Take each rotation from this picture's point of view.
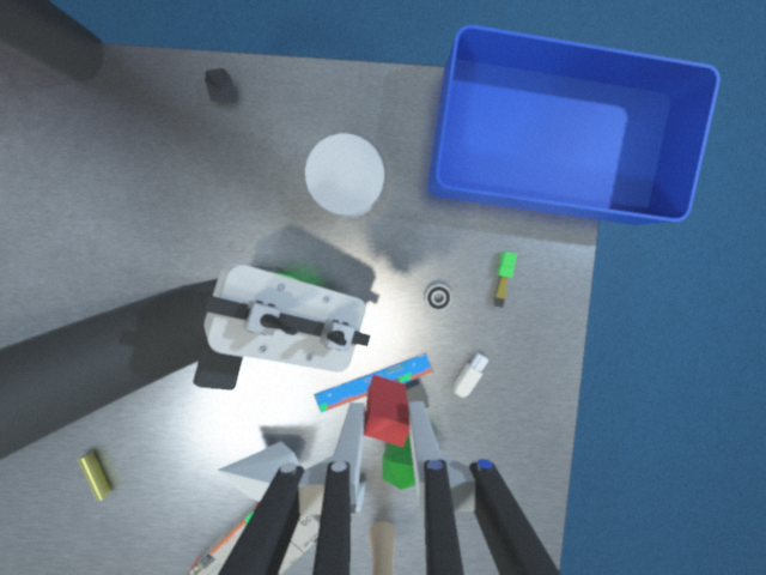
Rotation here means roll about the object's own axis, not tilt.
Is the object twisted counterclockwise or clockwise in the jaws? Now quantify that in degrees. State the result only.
19 deg clockwise
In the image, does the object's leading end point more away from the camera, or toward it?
away
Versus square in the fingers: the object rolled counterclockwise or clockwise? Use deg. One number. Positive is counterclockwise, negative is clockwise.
-19
